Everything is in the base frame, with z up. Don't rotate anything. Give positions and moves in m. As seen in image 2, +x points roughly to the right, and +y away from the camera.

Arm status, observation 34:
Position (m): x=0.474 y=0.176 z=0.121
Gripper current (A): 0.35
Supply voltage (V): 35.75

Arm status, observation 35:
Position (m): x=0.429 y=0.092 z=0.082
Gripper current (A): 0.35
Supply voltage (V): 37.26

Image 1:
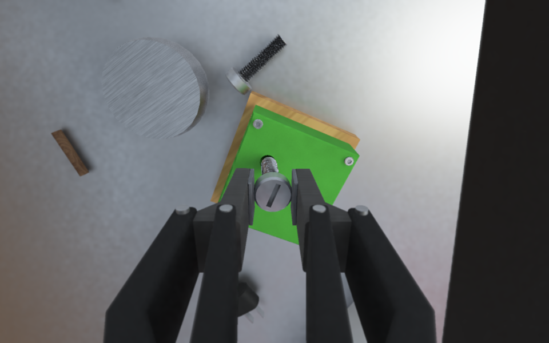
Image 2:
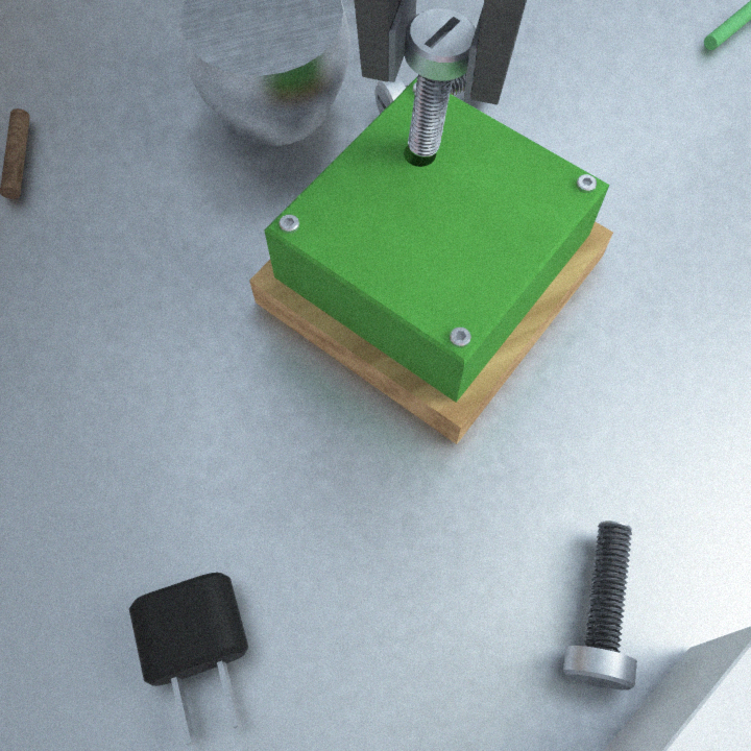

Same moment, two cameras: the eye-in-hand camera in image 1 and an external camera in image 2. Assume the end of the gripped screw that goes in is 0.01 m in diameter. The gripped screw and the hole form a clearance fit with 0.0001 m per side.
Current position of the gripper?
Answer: x=0.429 y=0.092 z=0.082
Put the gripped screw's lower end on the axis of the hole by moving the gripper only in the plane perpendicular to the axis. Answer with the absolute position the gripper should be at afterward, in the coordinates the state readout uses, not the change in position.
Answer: x=0.428 y=0.092 z=0.082
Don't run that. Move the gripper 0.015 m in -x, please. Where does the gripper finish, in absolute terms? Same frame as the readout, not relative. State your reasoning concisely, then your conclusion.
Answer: Now at x=0.429 y=0.092 z=0.082
Move by x=-0.015 y=0.000 z=0.000
x: 0.429 - 0.015 = 0.414
y: 0.092 + 0.000 = 0.092
z: 0.082 + 0.000 = 0.082
So: x=0.414 y=0.092 z=0.082
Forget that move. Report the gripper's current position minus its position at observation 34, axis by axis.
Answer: x=-0.045 y=-0.084 z=-0.039
